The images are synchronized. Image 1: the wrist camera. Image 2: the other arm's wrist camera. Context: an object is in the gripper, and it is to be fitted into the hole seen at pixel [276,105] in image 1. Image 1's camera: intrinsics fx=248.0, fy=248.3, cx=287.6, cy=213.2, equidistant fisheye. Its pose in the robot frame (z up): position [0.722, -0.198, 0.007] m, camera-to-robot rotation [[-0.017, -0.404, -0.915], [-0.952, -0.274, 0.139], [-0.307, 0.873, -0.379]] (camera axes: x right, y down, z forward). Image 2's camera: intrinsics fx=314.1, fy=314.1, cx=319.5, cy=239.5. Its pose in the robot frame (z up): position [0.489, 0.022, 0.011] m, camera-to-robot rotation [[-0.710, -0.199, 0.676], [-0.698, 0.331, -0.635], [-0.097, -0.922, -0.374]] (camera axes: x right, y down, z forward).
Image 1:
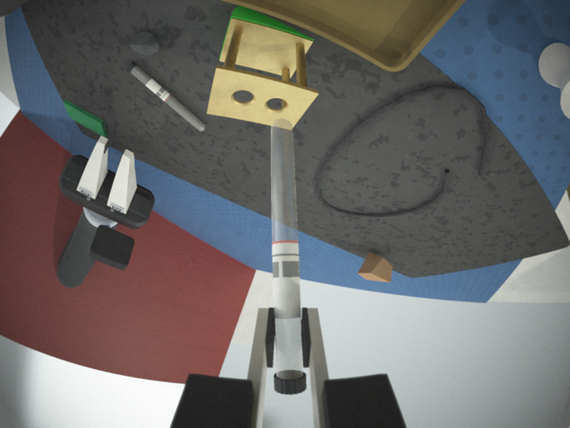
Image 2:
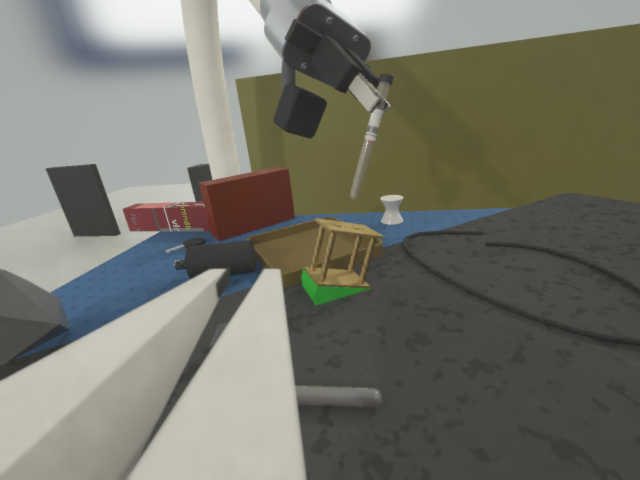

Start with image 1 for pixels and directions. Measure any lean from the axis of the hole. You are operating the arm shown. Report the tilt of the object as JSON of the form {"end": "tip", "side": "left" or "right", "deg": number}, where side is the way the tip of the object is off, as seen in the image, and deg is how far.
{"end": "tip", "side": "left", "deg": 2}
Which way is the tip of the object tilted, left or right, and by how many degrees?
Left, 2 degrees
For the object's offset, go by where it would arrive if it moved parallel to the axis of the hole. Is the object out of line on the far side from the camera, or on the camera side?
On the camera side, 14.2 mm.
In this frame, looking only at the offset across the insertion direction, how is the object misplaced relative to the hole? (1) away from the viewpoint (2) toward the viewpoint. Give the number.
2
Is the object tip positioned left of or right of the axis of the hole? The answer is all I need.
Right
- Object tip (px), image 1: (281, 120)
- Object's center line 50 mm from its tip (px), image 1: (285, 249)
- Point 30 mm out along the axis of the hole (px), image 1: (274, 159)
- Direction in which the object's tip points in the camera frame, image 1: [-0.03, -0.96, 0.28]
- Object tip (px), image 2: (353, 199)
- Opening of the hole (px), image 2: (358, 228)
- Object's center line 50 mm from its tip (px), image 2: (370, 138)
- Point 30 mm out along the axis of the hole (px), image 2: (367, 191)
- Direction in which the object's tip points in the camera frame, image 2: [-0.24, 0.94, 0.23]
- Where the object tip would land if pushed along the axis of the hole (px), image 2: (347, 223)
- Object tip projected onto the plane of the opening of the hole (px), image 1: (282, 85)
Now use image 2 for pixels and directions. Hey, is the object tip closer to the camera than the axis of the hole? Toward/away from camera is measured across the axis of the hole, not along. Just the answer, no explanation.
No
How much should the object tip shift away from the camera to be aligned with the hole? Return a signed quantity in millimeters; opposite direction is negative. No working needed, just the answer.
-11.0
